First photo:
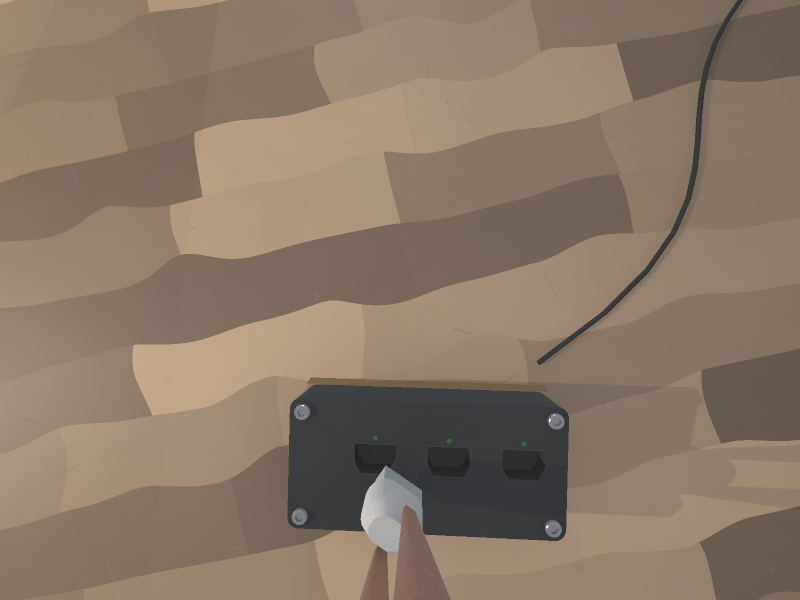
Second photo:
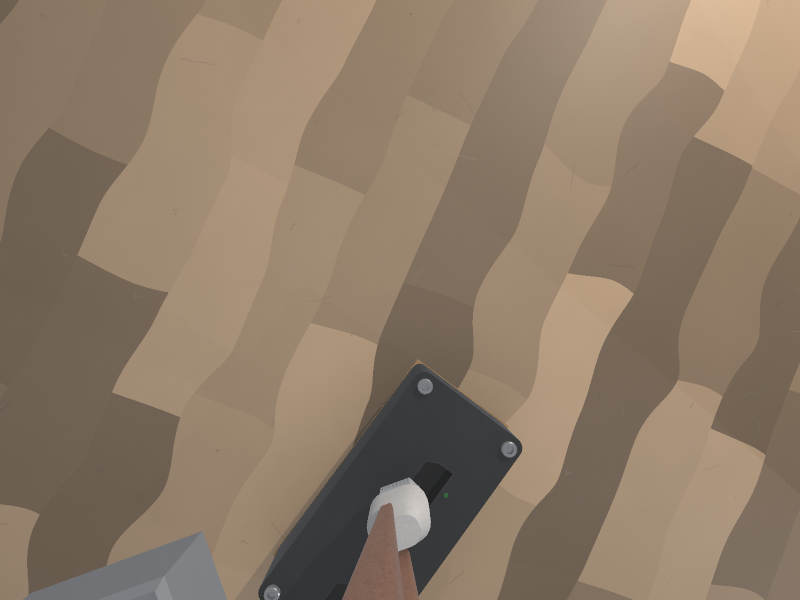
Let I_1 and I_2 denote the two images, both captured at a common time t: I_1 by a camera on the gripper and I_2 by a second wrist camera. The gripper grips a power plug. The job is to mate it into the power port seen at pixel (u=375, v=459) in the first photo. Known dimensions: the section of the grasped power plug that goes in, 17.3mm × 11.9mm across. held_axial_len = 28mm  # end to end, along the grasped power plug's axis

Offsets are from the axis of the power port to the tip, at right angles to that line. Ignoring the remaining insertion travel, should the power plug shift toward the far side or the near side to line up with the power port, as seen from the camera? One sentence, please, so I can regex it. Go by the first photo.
It should shift toward the near side.
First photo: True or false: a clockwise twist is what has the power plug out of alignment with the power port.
True
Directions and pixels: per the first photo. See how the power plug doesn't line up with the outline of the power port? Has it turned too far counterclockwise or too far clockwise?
clockwise
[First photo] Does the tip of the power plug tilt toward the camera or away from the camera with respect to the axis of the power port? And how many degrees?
toward, 3°
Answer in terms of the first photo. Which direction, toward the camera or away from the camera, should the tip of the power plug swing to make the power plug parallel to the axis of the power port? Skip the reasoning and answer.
away
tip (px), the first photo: (395, 489)
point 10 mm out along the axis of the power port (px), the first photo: (372, 469)
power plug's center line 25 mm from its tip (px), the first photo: (391, 529)
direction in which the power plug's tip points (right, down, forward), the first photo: [0.05, -0.06, 1.00]
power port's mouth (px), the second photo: (428, 482)
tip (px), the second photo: (400, 496)
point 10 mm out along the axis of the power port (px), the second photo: (431, 493)
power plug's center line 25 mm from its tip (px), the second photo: (398, 528)
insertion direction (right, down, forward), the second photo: [-0.02, 0.04, 1.00]
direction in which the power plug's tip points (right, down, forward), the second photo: [0.02, 0.07, 1.00]
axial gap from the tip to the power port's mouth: 8.0 mm
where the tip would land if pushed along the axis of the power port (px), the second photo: (399, 488)
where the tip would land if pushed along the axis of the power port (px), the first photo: (396, 480)
